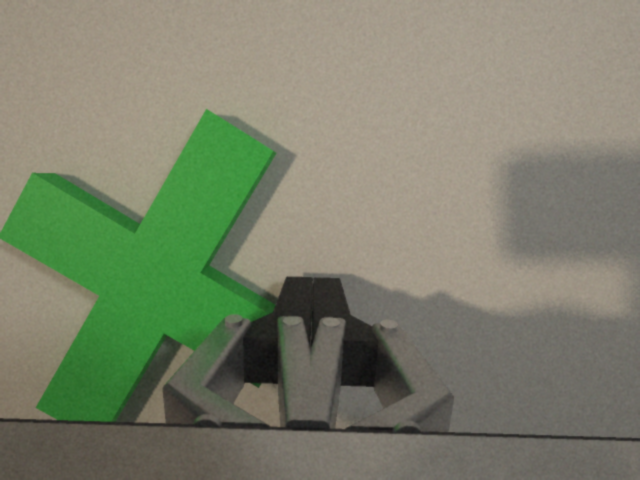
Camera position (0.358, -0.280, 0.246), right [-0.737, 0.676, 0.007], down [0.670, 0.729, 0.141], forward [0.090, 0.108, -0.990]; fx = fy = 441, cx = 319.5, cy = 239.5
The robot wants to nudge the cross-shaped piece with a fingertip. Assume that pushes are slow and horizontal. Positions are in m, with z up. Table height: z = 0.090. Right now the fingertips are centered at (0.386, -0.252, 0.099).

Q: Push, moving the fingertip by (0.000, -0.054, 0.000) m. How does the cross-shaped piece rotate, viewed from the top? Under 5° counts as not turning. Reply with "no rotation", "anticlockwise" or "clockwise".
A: anticlockwise

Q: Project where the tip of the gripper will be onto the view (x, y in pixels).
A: (202, 179)

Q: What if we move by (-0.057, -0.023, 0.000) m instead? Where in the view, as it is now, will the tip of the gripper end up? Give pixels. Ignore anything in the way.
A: (394, 131)

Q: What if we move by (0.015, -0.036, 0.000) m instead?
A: (208, 249)

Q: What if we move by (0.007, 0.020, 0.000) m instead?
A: (338, 349)
